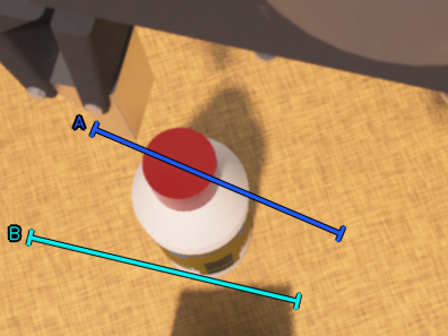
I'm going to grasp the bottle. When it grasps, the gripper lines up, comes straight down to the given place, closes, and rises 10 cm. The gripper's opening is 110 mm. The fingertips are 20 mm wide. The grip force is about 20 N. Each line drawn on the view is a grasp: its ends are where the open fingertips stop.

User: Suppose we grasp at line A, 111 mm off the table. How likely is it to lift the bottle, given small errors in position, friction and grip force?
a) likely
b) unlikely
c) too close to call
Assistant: a
